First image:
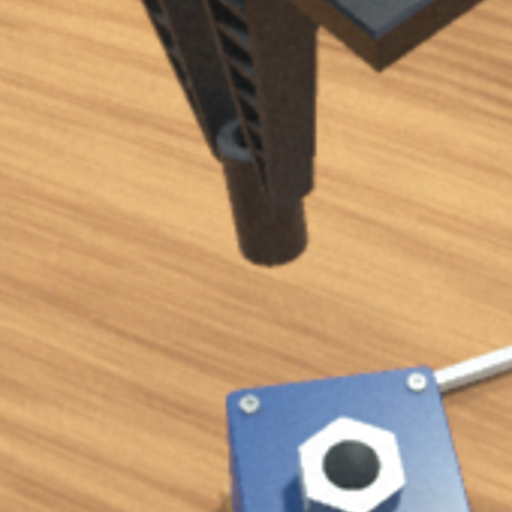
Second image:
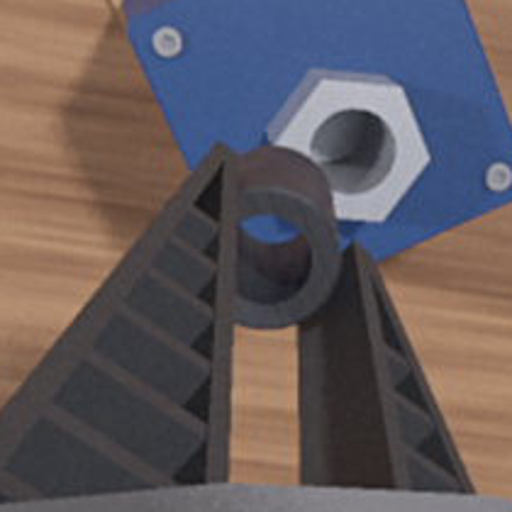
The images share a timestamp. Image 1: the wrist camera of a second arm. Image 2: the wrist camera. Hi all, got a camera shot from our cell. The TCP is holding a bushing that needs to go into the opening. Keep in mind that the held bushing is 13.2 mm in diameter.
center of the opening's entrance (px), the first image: (351, 465)
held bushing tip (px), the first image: (273, 241)
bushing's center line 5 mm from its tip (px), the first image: (270, 222)
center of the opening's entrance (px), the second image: (352, 151)
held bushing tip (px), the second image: (273, 205)
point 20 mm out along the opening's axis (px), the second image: (377, 179)
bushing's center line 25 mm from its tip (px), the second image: (267, 256)
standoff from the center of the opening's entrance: 6.41 cm
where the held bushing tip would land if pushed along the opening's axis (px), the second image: (222, 106)
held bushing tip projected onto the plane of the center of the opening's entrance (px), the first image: (271, 416)
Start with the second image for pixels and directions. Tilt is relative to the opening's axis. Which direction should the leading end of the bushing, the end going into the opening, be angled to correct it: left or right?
left
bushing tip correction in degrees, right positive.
-8.3
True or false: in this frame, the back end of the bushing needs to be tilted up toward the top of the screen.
False
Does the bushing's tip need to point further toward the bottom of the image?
No
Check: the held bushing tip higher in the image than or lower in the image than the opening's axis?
higher
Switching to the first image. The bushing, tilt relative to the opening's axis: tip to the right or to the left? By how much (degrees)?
right, 7.5 degrees
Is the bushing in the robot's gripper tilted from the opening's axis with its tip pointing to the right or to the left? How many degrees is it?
right, 7.5 degrees
